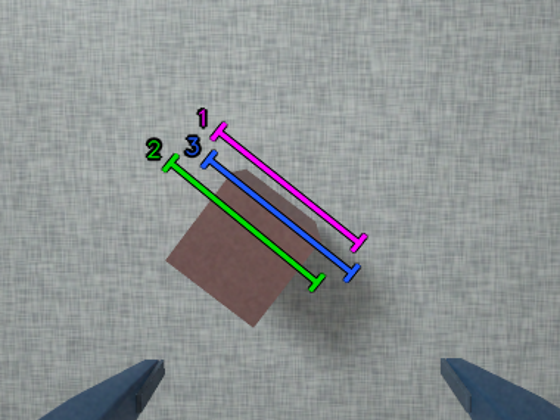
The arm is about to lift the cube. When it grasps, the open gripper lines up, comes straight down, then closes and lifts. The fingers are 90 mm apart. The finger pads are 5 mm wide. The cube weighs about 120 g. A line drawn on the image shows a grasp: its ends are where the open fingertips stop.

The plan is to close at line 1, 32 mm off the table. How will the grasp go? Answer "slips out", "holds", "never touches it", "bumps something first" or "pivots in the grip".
never touches it
